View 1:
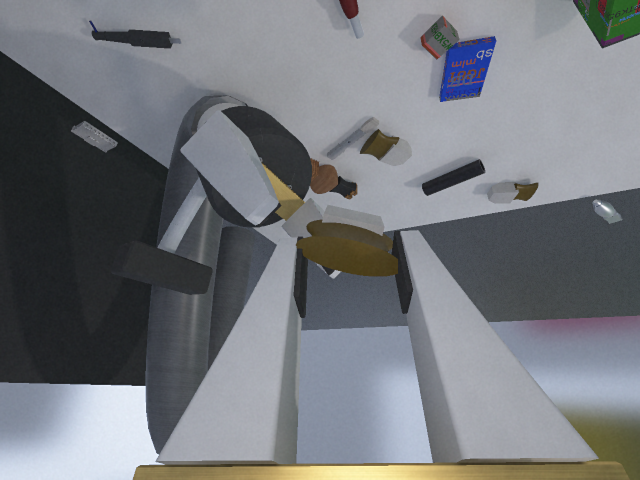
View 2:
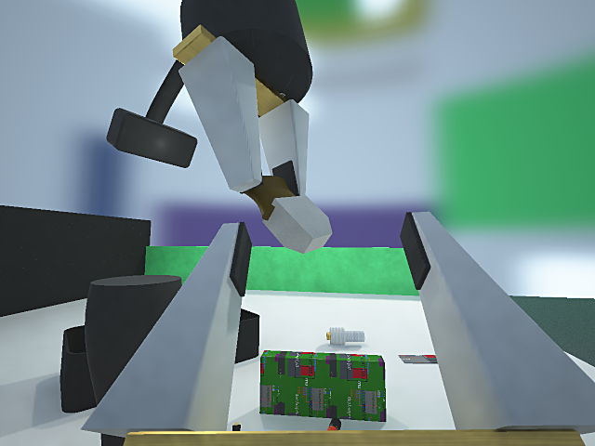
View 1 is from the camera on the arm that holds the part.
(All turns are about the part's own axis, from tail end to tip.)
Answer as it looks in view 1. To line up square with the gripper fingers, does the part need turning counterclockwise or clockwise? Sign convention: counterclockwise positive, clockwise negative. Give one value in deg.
+16

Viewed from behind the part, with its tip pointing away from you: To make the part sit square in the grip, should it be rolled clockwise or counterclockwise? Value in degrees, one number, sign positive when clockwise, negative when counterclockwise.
-16

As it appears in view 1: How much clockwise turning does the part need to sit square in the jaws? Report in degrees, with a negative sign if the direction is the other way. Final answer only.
-16
